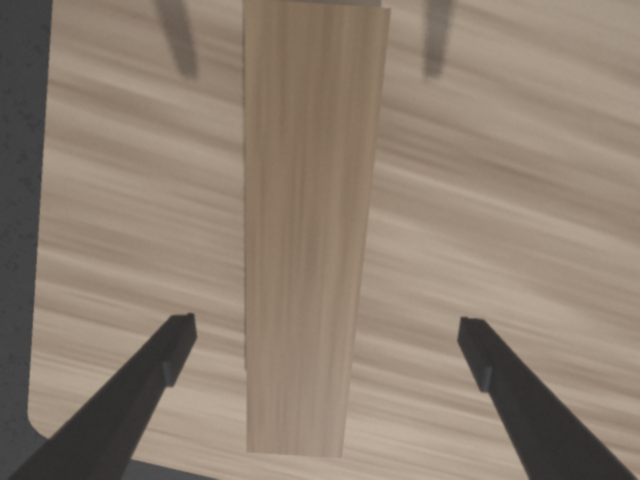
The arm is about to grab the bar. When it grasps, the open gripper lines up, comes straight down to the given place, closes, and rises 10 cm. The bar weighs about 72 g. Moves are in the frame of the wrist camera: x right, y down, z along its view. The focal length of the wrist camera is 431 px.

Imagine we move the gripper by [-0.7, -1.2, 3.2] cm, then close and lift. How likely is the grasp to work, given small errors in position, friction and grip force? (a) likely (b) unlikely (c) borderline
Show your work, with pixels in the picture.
Open fingertips: [202, 269] and [404, 271]
Their height above the table: 1.7 cm
Way in: clear.
The fingers overlap it by 0.5 cm from their tips.
Width at the pads: 3.6 cm
Once gripped, the pads press on it head-on.
Weight: about 72 g
Center of mass: [305, 262], 0.1 cm horizontally from the middle of where it's gripped
The pads can hold that.
Answer: a

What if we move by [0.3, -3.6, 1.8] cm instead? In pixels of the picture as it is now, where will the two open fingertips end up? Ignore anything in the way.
[225, 192] and [449, 194]

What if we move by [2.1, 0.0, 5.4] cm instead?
[292, 296] and [468, 299]

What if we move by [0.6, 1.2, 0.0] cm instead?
[221, 370] and [482, 374]
